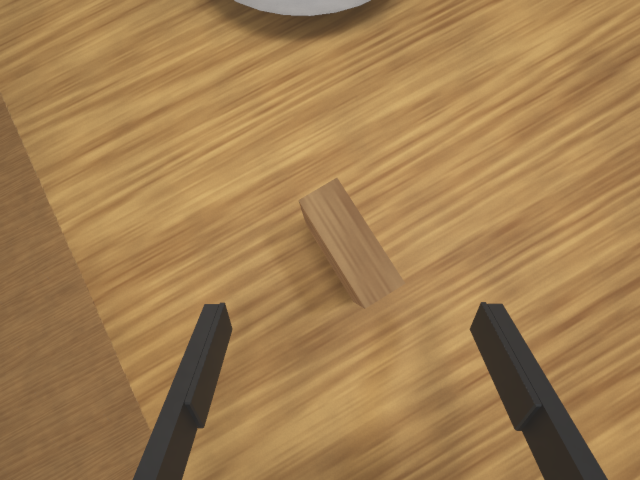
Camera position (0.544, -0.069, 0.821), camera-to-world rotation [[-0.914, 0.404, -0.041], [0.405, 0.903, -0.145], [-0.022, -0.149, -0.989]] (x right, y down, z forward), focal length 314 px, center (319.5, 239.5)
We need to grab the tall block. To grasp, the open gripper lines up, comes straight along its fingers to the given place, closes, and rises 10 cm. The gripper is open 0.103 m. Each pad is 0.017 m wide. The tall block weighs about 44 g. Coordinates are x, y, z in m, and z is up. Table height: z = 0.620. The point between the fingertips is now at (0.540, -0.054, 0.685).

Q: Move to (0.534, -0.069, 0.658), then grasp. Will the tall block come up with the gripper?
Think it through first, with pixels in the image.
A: Open fingertips: (246, 279) and (445, 279)
Their height above the table: 0.038 m
Way in: clear.
The fingers overlap it by 0.026 m from their tips.
Width at the pads: 0.026 m
Once gripped, the pads press on it head-on.
Weight: about 44 g
Center of mass: (346, 249)
The pads can hold that.
Answer: Yes.
